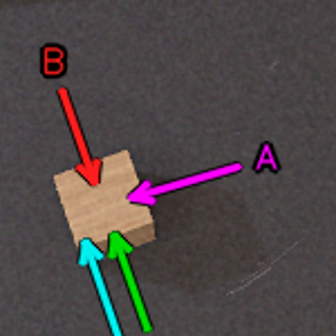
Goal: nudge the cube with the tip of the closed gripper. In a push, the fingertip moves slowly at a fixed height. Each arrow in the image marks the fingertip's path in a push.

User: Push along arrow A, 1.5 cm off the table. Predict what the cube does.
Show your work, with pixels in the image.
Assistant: The push goes from (238, 166) to (132, 197).
In the image, it goes mostly left.
The center of mass is at (105, 208).
The push's line passes through the center of mass.
Pushing left, through the center of mass, slides it with almost no turn.
Answer: It slides along with almost no turn.
